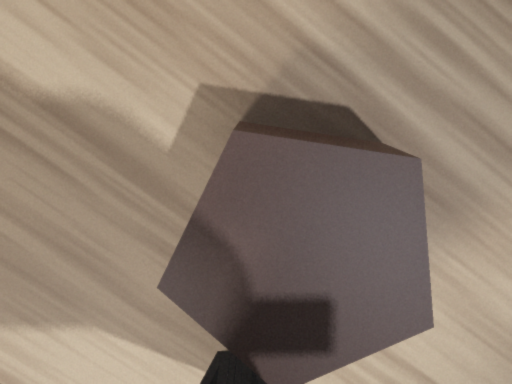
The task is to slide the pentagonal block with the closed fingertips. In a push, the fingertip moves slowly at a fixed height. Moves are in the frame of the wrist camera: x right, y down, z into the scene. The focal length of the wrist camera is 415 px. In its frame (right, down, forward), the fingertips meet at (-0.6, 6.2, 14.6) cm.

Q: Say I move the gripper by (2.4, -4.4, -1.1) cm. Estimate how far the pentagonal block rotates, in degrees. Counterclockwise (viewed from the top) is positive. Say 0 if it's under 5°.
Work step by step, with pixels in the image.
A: The push goes from (237, 369) to (309, 248).
In the image, it goes mostly up.
The center of mass is at (298, 243). Projected to the push's height, it's at (295, 231).
The push's line passes right of the center of mass.
Pushing up, right of the center of mass, turns it counterclockwise.
Answer: 30

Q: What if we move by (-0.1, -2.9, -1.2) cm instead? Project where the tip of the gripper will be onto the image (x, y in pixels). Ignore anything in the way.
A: (231, 294)
